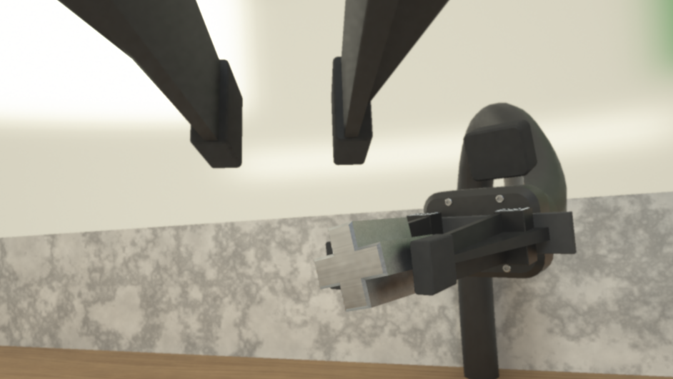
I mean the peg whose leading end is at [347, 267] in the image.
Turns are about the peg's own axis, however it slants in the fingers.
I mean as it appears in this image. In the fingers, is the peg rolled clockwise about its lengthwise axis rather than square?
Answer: No
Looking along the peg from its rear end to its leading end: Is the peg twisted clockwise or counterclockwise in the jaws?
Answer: Clockwise
